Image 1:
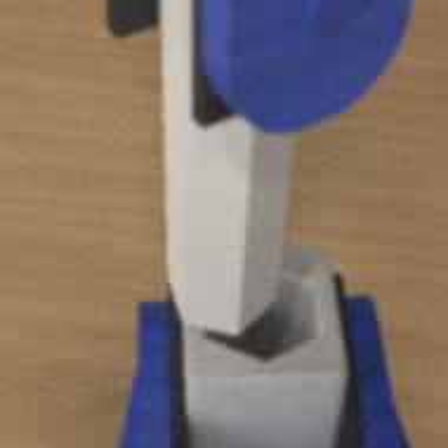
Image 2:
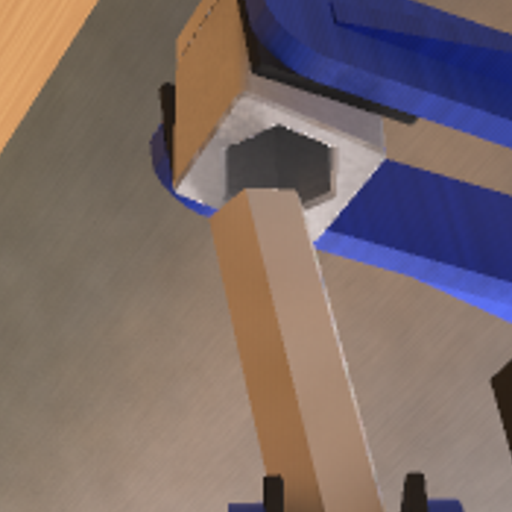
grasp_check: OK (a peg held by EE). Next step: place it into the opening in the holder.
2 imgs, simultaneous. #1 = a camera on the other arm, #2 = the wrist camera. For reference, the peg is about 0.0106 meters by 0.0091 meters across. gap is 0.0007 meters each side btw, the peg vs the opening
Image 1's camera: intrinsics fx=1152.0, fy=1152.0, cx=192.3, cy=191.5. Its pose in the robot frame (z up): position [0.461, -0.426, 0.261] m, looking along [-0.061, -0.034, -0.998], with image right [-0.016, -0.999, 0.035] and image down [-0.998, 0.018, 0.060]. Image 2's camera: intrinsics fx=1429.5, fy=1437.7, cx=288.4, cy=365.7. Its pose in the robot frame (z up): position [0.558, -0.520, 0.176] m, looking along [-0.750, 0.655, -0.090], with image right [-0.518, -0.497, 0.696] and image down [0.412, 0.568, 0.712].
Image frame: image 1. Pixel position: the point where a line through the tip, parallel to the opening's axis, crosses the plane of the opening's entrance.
(220, 308)
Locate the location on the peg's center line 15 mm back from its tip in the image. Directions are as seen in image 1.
(225, 200)
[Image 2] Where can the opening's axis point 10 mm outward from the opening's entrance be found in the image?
(281, 247)
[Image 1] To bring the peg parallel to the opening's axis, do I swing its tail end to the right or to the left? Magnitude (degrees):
1.1° left
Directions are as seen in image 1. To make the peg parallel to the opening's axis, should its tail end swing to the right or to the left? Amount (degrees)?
1.1° left
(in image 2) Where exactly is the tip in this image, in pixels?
(258, 217)
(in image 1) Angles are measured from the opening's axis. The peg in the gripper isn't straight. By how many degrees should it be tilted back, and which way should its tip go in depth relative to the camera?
11.3°, tip toward the camera
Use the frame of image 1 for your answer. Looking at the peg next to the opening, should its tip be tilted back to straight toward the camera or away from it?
Its tip should be tilted back toward the camera.
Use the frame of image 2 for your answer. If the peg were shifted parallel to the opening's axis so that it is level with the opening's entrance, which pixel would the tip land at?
(257, 198)
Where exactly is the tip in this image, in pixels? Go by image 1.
(221, 290)
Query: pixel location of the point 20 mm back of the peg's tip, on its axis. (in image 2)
(298, 381)
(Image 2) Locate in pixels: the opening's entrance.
(278, 174)
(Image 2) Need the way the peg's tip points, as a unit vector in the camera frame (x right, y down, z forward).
[-0.20, -0.82, 0.54]
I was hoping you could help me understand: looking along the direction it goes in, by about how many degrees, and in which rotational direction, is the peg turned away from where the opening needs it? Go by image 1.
14.4° counterclockwise
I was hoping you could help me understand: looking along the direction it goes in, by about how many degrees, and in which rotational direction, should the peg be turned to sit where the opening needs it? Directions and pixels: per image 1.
14.4° clockwise
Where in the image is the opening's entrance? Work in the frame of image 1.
(261, 309)
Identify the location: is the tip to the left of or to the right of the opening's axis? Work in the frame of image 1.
Left
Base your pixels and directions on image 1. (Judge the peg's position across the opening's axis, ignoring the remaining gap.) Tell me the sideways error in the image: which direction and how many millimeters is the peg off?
Left, 4.0 mm
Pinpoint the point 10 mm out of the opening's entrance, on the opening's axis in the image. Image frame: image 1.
(265, 237)
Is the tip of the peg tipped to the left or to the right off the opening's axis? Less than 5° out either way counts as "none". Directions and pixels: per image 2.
Left
